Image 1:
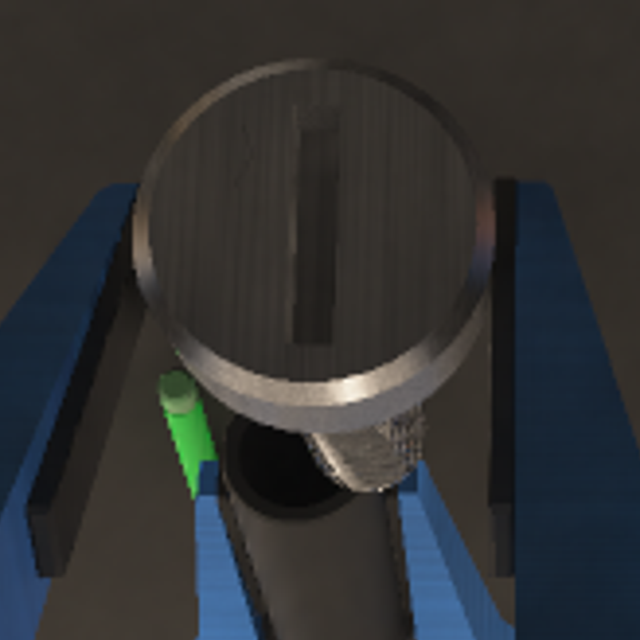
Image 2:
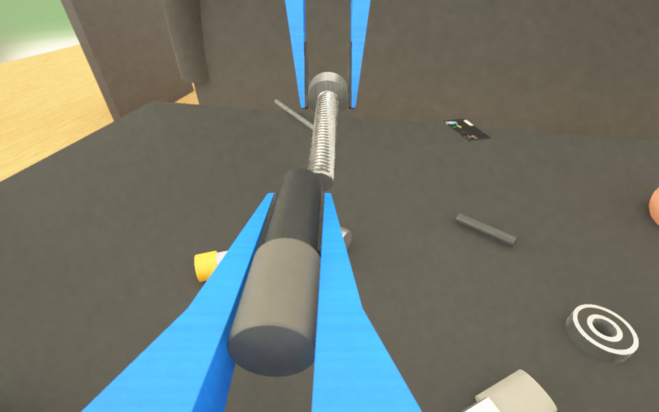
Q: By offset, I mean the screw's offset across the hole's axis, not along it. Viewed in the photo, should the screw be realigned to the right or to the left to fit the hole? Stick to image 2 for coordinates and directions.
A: Left
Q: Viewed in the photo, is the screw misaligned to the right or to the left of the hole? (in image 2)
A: Right
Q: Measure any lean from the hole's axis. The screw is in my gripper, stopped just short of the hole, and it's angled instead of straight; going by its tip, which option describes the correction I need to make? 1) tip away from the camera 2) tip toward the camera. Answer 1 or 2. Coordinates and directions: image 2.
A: 2
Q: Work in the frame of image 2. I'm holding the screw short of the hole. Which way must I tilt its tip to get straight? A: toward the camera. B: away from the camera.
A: A
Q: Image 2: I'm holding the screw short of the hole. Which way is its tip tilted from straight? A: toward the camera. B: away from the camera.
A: B
